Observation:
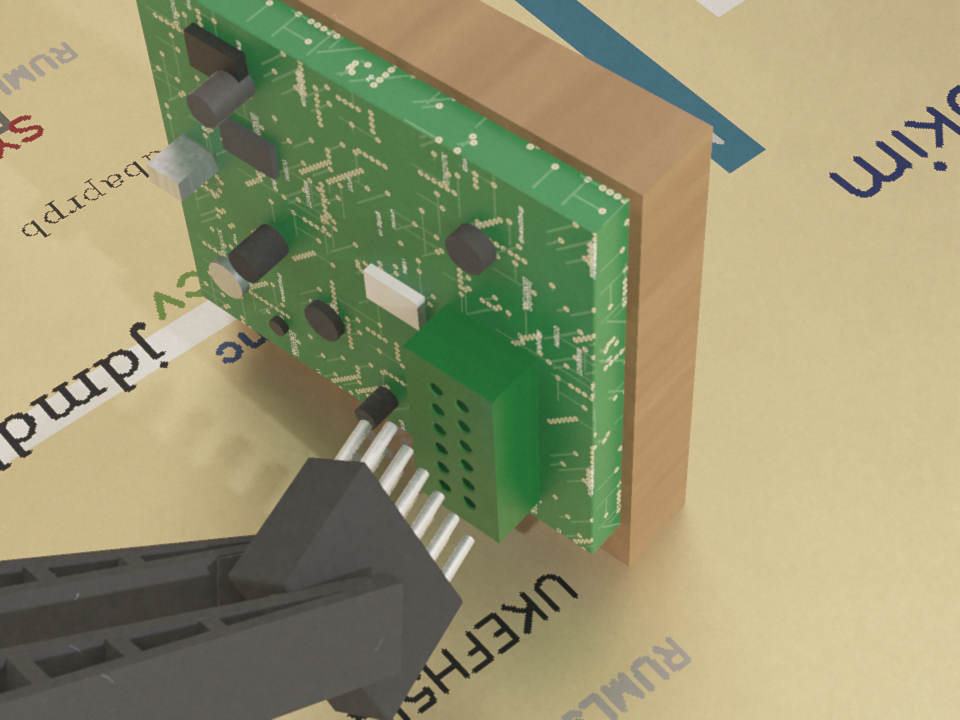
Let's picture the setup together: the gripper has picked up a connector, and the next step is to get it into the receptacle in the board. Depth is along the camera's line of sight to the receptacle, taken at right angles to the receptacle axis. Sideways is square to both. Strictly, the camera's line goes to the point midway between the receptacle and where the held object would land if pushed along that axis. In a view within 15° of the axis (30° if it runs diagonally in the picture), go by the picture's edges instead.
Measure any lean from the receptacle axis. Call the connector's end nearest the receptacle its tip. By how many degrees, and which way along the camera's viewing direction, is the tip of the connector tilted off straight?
5° away from the camera
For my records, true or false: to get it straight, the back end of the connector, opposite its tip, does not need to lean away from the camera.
False
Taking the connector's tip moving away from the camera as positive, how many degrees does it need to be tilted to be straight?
-5°
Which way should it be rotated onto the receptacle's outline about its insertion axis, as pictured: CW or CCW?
CW
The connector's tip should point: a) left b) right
b
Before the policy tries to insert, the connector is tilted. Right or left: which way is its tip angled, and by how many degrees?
Left, 11 degrees
